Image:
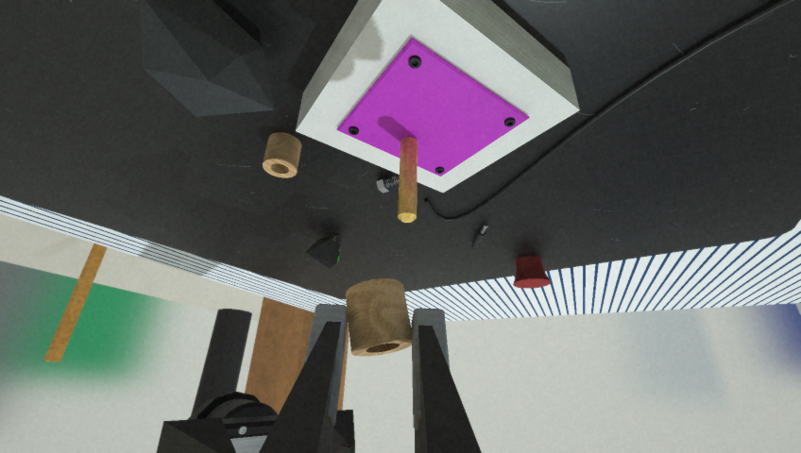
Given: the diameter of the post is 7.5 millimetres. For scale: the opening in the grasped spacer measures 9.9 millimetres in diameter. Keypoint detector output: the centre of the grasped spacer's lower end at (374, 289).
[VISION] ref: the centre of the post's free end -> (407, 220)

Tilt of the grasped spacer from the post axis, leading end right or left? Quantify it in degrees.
left, 11°

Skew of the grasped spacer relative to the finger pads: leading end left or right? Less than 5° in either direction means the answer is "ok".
left

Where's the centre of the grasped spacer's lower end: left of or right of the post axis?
left

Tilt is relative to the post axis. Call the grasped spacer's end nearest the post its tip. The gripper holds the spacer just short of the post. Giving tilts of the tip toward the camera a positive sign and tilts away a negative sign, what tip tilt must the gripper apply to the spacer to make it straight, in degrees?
+6°

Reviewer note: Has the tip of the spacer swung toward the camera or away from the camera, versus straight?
The tip has swung 6° away from the camera.

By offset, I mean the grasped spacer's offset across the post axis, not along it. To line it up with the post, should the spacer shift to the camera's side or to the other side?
the other side

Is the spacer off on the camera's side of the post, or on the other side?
the camera's side

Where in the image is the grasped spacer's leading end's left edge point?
(345, 294)

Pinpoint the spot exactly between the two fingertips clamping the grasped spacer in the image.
(380, 314)

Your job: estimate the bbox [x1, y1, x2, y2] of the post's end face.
[401, 217, 412, 222]

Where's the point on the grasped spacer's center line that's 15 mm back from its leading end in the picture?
(381, 338)

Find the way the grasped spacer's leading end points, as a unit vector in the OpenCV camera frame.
[-0.17, -0.85, 0.50]

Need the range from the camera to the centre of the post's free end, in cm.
13.9 cm

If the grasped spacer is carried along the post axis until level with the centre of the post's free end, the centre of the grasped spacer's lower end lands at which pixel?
(380, 199)

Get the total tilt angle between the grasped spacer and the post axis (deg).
13°
